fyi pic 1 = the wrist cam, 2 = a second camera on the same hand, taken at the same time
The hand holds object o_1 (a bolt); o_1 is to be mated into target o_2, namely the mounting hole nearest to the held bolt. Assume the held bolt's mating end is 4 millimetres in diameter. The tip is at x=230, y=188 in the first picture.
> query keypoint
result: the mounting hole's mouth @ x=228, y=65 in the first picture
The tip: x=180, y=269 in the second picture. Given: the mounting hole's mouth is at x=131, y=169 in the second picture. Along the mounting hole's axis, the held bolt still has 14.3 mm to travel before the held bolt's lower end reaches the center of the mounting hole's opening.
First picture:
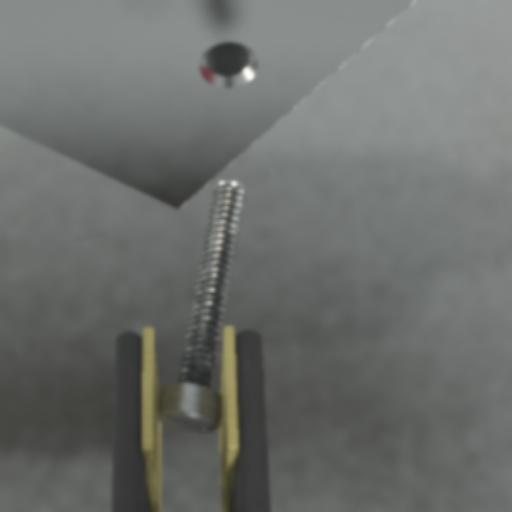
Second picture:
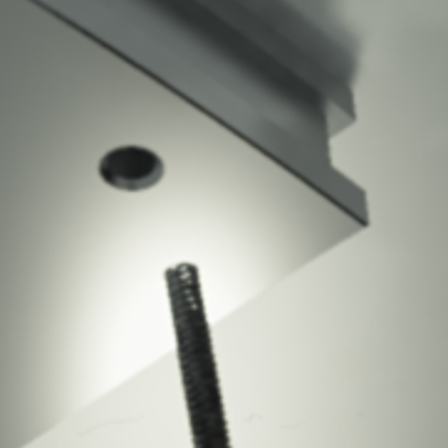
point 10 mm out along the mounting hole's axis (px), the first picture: x=230, y=128
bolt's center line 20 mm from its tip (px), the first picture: x=202, y=340
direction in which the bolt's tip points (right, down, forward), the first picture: [0.17, -0.96, 0.23]
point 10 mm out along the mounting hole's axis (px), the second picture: x=128, y=235
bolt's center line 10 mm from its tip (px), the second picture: x=196, y=357
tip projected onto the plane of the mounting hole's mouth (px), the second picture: x=182, y=171
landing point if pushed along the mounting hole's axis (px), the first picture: x=227, y=99
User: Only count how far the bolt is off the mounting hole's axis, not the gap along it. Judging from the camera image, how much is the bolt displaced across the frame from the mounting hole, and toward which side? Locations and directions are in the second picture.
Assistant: 5 mm toward the right
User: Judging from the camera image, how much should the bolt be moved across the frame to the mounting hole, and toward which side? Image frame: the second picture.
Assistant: 5 mm toward the left
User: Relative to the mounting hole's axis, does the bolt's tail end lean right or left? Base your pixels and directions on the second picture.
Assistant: right
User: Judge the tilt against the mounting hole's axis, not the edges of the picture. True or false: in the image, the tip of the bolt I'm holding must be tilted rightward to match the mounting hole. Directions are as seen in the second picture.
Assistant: True
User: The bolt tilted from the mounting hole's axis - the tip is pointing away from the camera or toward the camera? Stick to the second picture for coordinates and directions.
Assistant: toward
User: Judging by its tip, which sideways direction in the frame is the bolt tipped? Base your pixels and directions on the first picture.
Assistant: Right
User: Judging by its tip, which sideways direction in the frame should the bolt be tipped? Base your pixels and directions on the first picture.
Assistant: Left
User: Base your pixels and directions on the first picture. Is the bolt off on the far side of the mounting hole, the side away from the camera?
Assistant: Yes
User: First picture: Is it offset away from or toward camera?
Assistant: Away
